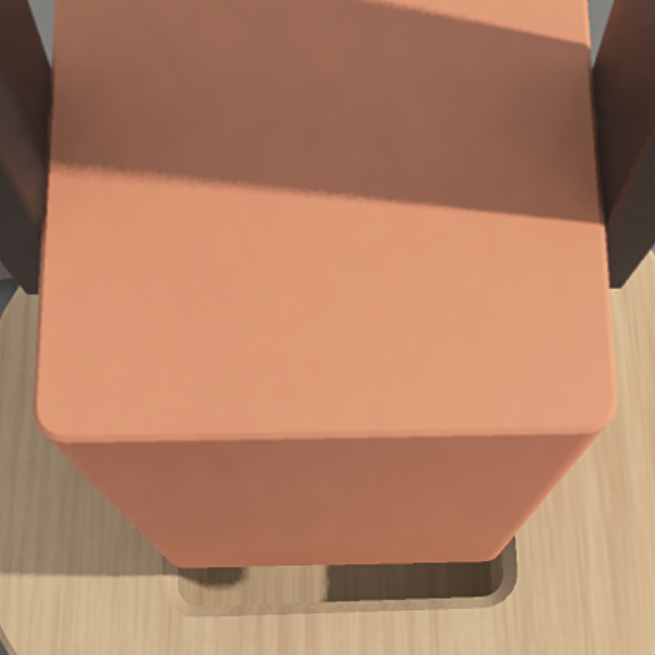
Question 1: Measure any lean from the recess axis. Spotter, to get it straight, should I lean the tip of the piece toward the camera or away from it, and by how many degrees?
Toward the camera, 6°
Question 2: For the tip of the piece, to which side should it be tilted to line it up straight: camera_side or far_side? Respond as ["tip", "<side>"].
["tip", "camera_side"]
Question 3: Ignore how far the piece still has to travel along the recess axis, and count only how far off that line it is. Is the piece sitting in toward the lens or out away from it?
out
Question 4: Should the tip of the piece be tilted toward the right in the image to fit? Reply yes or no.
yes
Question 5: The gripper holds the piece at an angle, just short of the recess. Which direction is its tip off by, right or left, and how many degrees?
Left, 2 degrees
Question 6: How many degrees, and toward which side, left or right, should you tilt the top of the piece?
2 degrees, left
